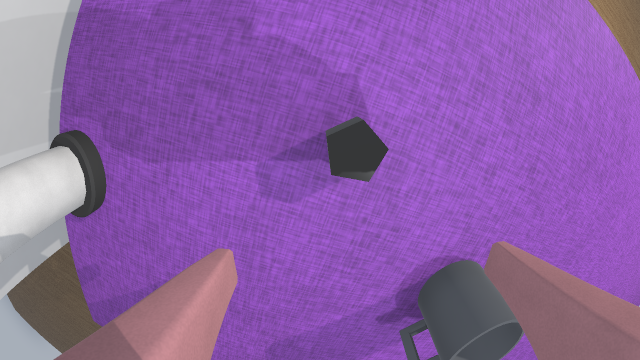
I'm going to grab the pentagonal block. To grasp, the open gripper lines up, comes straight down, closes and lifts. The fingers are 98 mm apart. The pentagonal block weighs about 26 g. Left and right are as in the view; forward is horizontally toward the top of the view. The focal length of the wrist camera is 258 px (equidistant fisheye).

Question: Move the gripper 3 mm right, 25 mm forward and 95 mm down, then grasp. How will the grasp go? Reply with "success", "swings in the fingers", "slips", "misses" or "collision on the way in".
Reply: success

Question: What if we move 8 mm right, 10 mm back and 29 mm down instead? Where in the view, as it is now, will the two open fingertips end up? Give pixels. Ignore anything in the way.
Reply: (271, 245) and (466, 240)
